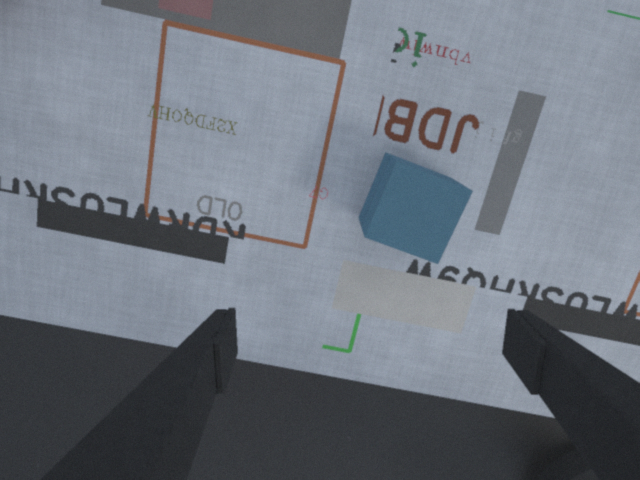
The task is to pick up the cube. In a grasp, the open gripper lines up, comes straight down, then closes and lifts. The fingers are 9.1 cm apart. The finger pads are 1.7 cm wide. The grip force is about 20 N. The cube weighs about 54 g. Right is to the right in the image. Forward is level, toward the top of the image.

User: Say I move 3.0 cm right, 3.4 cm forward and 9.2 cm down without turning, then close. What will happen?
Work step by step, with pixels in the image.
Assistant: Open fingertips: (322, 183) and (501, 183)
Their height above the table: 2.0 cm
Way in: clear.
The fingers overlap it by 1.9 cm from their tips.
Width at the pads: 4.3 cm
Once gripped, the pads press on it about 10° from head-on.
Weight: about 54 g
Center of mass: (410, 205), 1.2 cm horizontally from the middle of where it's gripped
The pads can hold that.
Answer: It's held firmly, and lifts cleanly.

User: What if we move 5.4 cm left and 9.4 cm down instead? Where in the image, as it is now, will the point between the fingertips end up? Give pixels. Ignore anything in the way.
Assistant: (251, 246)

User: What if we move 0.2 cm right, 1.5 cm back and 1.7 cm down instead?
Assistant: (369, 343)
